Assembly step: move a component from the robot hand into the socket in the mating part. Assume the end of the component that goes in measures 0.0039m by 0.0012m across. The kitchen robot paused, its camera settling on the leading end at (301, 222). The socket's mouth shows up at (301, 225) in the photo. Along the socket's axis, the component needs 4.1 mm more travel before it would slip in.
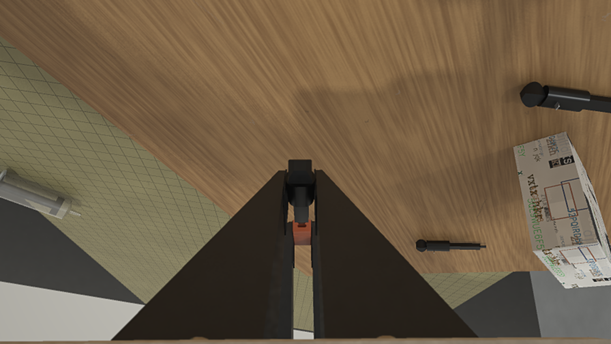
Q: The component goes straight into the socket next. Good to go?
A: Yes. It's lined up and straight, so push it straight in.

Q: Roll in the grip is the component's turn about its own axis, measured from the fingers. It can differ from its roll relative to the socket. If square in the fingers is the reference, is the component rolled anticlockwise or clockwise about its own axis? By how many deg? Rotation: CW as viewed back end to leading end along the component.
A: Hard to tell from this view: somewhere between 24.0° clockwise and 8.0° anticlockwise. I'd look again from closer, or from another side.

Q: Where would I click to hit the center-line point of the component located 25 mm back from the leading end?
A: (301, 202)

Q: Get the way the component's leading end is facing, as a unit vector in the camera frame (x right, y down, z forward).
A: [0.00, 0.47, 0.88]

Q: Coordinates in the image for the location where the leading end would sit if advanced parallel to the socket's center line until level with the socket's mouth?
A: (301, 225)
